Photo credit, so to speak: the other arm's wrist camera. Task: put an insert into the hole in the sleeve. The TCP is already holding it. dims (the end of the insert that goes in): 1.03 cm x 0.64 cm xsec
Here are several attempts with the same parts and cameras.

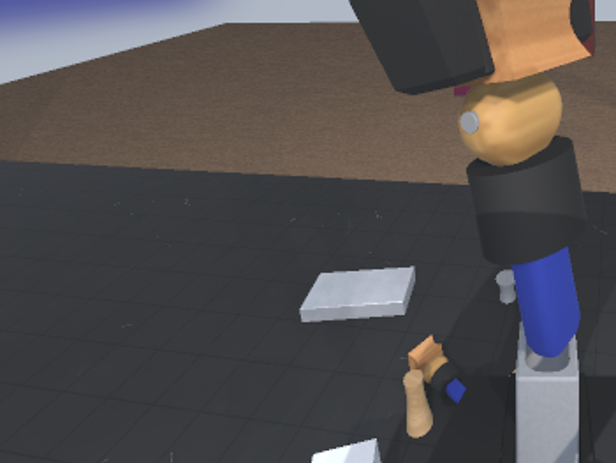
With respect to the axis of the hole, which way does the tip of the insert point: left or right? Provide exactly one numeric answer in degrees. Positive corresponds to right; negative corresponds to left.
11
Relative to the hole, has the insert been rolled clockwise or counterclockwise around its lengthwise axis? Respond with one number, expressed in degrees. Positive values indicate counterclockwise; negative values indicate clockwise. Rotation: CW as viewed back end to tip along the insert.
-32
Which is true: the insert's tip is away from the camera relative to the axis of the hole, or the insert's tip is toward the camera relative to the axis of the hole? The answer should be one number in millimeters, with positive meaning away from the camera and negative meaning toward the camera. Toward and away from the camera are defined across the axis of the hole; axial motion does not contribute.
-1.1
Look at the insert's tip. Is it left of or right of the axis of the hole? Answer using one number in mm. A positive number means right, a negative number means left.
1.4
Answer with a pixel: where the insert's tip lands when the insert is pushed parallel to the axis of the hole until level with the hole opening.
(555, 350)

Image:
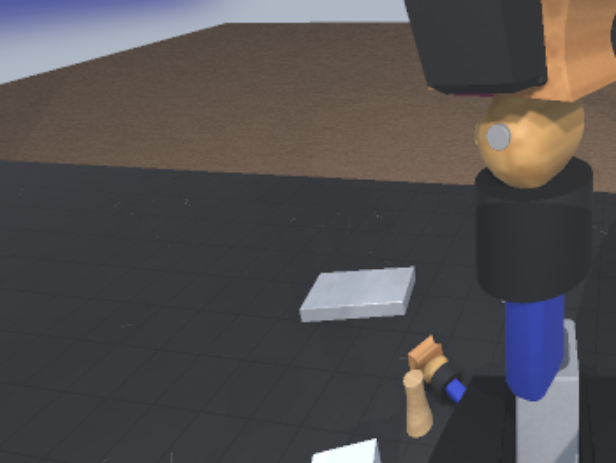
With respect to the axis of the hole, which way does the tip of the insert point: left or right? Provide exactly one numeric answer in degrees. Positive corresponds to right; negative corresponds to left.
0
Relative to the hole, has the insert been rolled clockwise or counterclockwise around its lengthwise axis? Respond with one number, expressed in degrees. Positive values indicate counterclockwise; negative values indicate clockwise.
-25
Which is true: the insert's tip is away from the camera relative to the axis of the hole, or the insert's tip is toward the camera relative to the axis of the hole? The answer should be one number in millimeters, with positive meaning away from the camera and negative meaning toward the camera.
-8.1
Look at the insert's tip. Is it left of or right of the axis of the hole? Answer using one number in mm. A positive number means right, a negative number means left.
-1.8
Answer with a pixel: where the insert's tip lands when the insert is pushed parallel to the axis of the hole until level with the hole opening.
(535, 385)

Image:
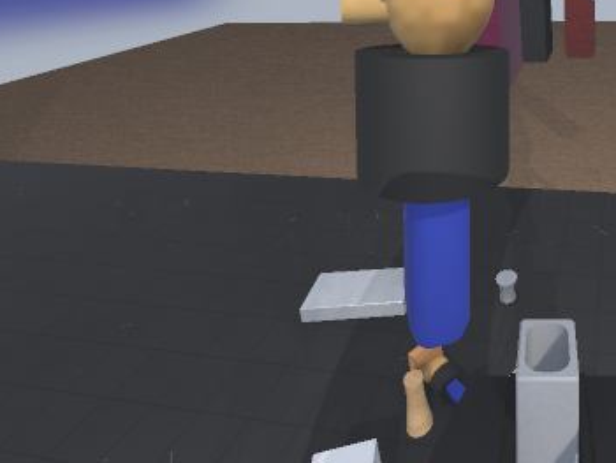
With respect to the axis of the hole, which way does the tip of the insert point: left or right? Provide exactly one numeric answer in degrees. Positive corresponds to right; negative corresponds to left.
0
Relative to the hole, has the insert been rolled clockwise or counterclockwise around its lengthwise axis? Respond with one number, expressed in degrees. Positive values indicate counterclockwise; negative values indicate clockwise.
23
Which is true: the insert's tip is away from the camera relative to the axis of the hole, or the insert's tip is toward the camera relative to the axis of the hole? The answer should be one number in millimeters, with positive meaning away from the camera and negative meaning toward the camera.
-21.6
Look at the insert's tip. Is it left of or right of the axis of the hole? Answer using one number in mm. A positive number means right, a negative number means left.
-15.0

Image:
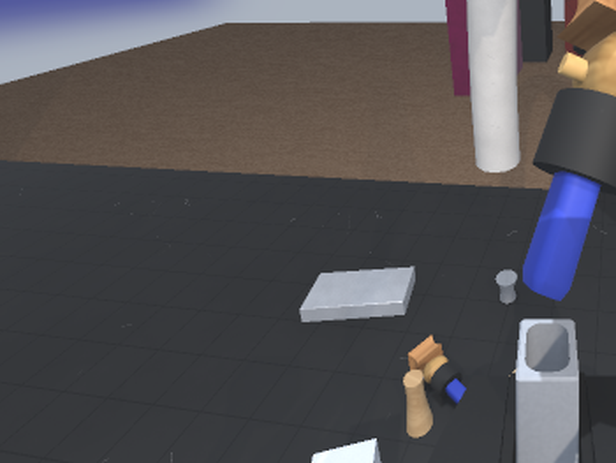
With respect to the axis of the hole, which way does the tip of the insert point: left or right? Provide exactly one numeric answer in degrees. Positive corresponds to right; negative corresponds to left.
-20
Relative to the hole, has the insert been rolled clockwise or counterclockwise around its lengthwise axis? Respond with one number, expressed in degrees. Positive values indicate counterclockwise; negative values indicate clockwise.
12
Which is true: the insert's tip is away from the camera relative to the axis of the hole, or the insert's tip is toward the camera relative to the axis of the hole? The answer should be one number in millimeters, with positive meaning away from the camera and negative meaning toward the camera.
-3.7
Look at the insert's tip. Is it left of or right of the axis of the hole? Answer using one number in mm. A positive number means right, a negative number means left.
-1.0
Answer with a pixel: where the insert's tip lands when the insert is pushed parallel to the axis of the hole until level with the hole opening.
(541, 362)
